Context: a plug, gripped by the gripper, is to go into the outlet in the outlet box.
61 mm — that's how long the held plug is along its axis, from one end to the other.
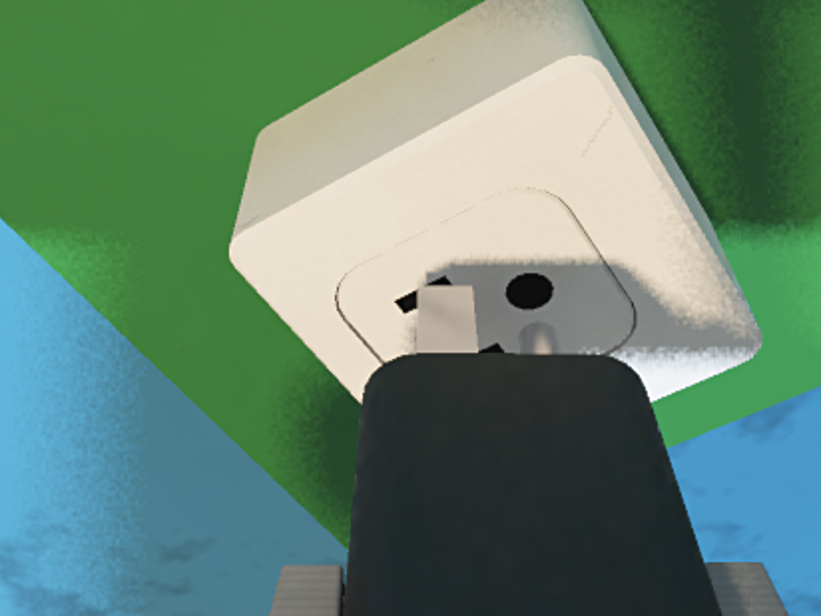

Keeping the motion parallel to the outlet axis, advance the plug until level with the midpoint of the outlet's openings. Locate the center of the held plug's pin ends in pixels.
(484, 307)

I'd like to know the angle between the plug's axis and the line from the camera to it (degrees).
35

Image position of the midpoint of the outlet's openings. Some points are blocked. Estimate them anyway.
(487, 311)

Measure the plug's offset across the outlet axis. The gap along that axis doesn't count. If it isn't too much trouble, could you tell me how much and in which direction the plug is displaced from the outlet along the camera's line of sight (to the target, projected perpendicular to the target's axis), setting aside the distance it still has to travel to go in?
0.8 mm toward the camera

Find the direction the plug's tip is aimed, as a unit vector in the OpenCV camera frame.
[0.01, -0.40, 0.92]

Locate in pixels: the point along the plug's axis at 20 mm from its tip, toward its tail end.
(500, 454)

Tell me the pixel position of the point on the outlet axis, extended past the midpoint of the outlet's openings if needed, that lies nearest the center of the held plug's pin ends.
(490, 340)

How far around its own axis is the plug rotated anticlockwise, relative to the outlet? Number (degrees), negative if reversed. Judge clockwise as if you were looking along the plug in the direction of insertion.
-32

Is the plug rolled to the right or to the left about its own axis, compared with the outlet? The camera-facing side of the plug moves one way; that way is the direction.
Right

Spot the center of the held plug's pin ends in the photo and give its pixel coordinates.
(487, 336)

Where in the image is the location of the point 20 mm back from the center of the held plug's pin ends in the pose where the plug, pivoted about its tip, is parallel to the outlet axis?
(503, 474)

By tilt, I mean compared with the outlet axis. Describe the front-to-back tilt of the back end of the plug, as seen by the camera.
Leaning toward the camera

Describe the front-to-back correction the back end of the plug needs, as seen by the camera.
Leaning away from the camera
